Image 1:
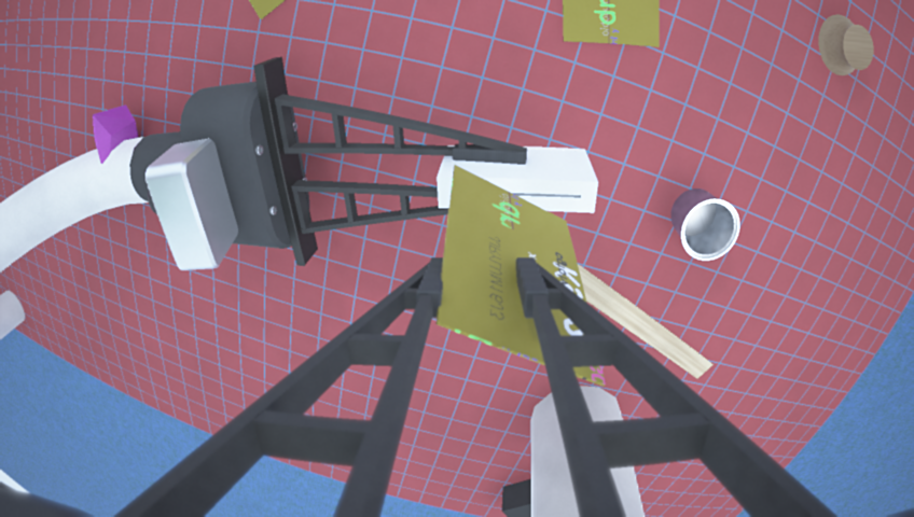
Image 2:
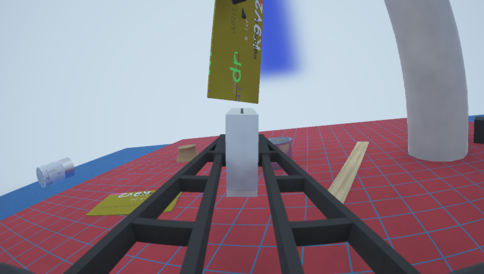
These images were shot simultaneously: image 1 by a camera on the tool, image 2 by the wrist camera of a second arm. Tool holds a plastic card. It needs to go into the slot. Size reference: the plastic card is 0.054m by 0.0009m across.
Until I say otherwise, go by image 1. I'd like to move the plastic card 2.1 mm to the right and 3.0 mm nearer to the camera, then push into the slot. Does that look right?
Not yet. That move goes the wrong way. Swing the plastic card's back end 3° to the left and 4° nearer to the camera, pivoting on its tip. Roll it 30° anticlockwise, as seen from its back end. Shift the plastic card 2.1 mm to the right and 3.0 mm further from the camera. Then push it straight in.

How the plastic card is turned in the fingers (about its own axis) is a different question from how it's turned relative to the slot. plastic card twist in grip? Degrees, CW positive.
+30°

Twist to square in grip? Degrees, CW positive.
-30°
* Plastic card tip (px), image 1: [512, 193]
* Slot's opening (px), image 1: [517, 194]
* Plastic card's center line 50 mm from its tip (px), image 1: [520, 271]
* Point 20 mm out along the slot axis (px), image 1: [517, 217]
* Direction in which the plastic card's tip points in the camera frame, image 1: [0.04, -0.62, 0.79]
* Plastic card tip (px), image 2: [236, 101]
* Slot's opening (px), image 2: [241, 110]
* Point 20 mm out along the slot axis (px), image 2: [241, 75]
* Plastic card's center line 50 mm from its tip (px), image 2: [242, 18]
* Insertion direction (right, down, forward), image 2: [0.00, 0.99, 0.16]
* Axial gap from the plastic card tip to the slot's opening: 5.3 mm
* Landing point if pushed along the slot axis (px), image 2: [236, 110]
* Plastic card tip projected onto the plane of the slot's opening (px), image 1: [512, 188]

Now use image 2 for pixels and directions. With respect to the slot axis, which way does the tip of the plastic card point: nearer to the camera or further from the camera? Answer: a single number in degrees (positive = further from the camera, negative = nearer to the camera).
-3

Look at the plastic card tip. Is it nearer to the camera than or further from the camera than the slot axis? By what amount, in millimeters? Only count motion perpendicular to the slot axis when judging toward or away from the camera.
Nearer, 2.2 mm

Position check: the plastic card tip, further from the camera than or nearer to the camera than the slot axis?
Nearer
